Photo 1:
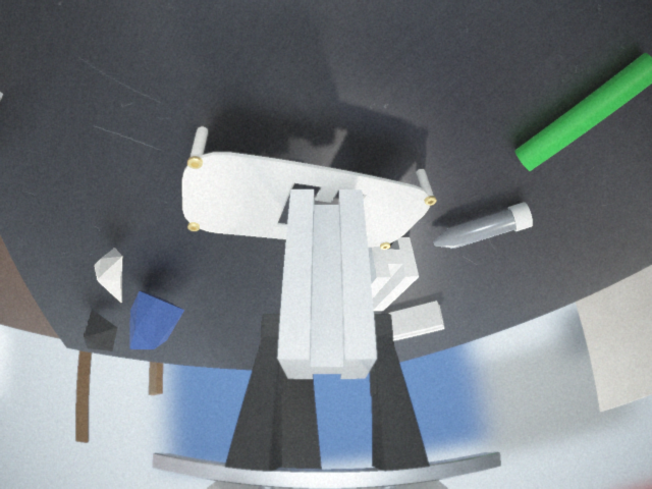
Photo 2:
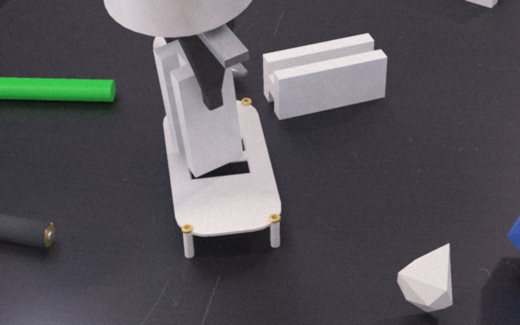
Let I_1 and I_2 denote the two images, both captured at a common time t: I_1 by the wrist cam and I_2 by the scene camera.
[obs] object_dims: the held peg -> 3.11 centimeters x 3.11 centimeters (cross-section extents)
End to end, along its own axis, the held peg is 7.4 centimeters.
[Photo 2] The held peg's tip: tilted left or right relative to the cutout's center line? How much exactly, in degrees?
Right, 4°
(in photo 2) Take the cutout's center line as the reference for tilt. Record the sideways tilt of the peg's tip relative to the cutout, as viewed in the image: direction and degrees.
Right, 4°
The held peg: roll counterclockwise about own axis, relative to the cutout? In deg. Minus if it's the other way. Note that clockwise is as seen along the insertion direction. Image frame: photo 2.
20
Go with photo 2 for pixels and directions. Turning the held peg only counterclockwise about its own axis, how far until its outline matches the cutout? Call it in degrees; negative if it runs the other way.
-20
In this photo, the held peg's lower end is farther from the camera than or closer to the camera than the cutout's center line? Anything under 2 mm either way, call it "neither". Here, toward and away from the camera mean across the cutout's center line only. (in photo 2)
neither
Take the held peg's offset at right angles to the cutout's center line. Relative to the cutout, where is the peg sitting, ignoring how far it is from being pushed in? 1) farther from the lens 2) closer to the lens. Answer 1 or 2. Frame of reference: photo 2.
1
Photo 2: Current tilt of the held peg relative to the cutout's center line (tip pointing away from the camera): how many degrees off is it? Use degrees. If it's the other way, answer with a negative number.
8
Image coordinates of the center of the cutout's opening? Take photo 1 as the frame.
(318, 211)
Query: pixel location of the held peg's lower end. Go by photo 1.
(326, 212)
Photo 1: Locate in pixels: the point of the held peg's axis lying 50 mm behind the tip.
(326, 311)
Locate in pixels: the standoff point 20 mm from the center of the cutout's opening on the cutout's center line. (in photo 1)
(322, 246)
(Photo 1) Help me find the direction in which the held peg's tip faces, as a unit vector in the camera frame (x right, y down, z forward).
[0.00, -0.83, 0.56]
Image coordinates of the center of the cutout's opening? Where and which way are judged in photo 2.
(217, 157)
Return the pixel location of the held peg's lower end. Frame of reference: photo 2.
(207, 150)
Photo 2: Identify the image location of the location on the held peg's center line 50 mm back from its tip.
(197, 87)
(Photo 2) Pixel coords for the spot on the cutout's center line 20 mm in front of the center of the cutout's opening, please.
(216, 129)
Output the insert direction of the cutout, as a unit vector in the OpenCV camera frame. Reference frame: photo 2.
[0.02, 0.78, 0.62]
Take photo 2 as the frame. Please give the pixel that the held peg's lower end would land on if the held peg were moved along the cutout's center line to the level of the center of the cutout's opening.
(208, 156)
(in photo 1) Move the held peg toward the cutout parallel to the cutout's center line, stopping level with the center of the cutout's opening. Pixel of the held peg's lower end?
(325, 205)
